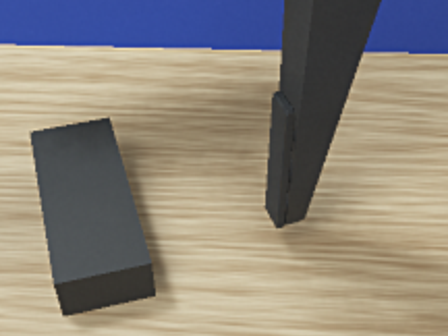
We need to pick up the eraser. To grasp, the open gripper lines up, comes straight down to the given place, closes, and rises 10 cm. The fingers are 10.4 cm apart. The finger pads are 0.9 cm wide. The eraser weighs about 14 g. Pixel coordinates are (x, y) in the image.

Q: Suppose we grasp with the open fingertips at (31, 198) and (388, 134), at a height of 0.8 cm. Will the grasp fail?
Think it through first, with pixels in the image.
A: Way in: clear.
The fingers overlap it by 0.5 cm from their tips.
Width at the pads: 2.8 cm
Once gripped, the pads press on it about 15° from head-on.
Weight: about 14 g
Center of mass: (88, 208), 0.6 cm horizontally from the middle of where it's gripped
The pads can hold that.
Answer: No.
